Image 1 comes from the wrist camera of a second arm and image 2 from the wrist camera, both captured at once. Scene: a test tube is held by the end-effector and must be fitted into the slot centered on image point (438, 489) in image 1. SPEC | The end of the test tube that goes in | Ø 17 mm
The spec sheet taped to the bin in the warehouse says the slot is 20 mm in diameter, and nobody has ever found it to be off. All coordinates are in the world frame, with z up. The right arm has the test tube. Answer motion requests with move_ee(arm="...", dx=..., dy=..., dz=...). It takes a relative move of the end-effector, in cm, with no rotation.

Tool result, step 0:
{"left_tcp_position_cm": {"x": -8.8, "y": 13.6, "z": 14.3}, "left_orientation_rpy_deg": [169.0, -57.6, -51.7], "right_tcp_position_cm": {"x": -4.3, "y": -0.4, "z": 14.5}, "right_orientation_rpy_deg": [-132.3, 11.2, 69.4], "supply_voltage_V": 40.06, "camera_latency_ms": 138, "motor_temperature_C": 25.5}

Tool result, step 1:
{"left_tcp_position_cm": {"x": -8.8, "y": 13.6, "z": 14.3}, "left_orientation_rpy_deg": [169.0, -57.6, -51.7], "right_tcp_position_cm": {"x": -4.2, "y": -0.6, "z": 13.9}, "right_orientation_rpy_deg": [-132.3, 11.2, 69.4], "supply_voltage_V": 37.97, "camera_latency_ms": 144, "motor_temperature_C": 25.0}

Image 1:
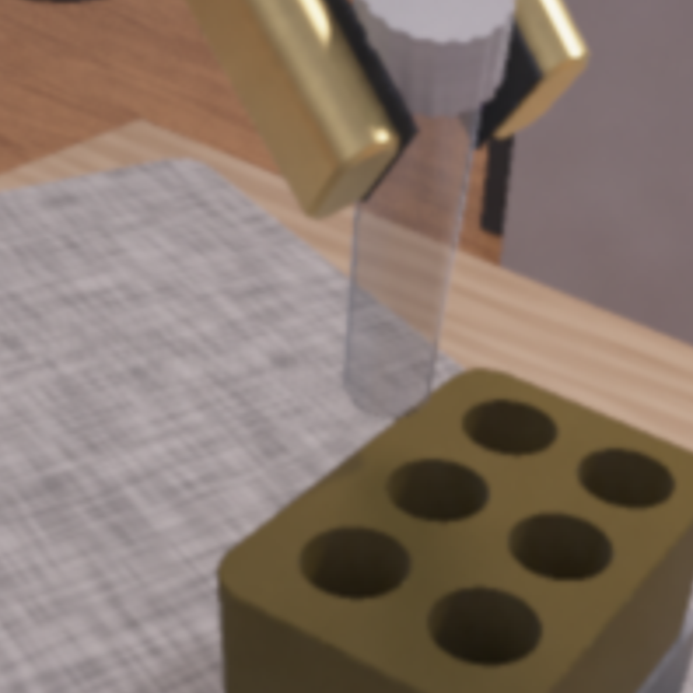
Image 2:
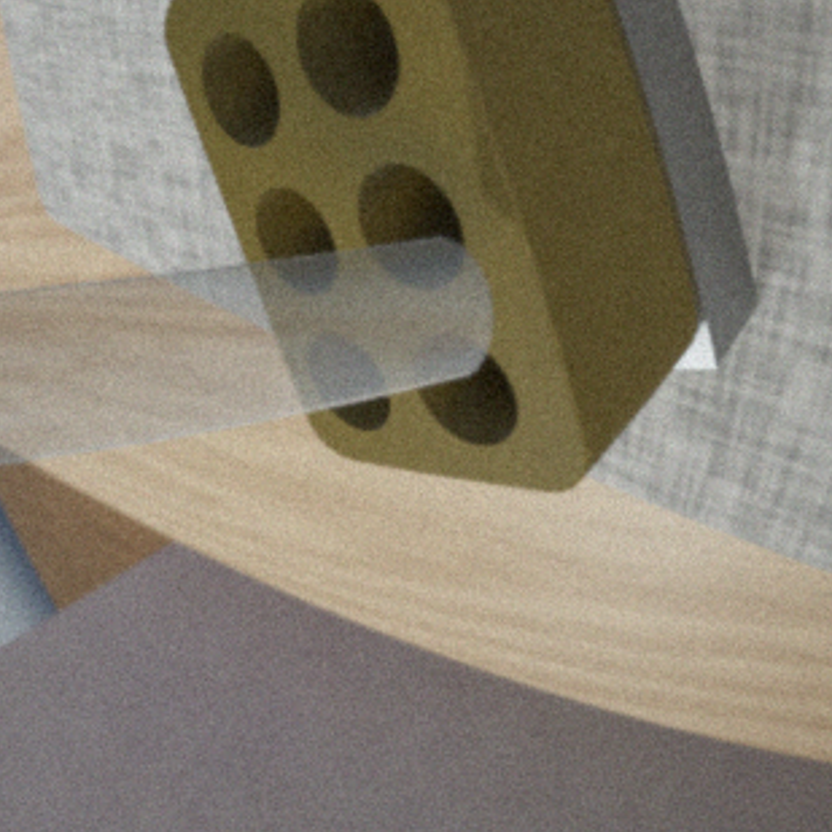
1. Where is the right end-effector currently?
{"x": -4.2, "y": -0.6, "z": 13.9}
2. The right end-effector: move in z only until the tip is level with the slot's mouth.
move_ee(arm="right", dx=0.0, dy=0.0, dz=-1.3)
